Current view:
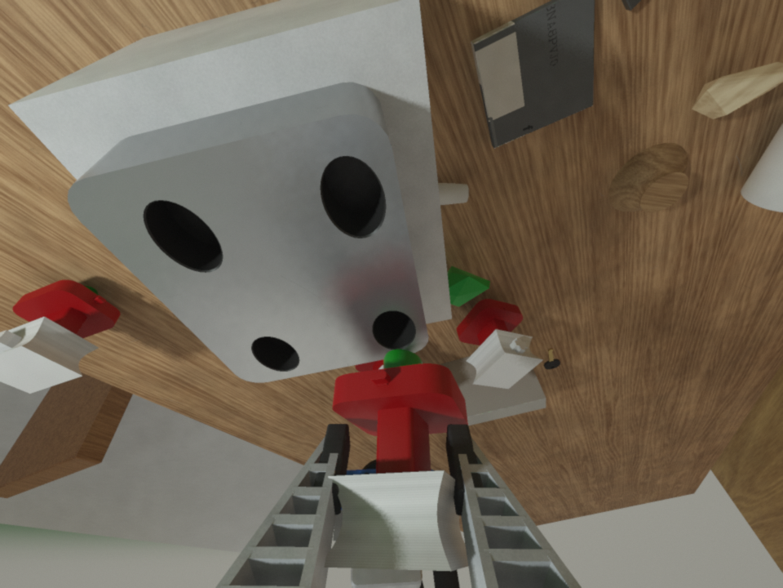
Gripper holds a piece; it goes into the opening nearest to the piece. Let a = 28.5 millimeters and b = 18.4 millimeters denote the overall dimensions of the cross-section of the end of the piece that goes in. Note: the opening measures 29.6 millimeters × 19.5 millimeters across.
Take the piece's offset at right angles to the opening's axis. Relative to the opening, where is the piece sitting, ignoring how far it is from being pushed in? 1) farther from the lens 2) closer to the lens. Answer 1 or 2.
1
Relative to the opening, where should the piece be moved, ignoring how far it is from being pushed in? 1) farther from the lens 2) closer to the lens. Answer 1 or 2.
2
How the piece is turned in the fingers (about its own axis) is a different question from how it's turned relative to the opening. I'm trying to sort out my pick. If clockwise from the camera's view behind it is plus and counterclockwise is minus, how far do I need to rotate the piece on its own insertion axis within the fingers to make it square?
18°
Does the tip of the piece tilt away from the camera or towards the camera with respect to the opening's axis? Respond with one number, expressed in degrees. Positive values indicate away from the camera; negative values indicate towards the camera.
-8
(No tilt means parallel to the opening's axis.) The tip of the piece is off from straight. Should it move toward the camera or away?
away
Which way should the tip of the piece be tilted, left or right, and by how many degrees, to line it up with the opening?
Left, 7 degrees
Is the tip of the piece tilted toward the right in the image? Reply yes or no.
yes
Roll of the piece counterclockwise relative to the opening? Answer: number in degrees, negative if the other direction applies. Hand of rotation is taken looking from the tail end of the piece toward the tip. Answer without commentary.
8
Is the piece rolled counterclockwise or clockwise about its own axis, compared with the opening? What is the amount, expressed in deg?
Counterclockwise, 8°
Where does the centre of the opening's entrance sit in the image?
(394, 331)
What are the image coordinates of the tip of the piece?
(403, 361)
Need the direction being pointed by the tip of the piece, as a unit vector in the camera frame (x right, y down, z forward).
[0.01, -0.81, 0.59]
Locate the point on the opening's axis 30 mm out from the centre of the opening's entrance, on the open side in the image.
(401, 388)
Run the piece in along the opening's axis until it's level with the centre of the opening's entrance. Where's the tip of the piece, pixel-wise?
(402, 350)
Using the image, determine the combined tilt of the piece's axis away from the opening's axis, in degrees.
10°
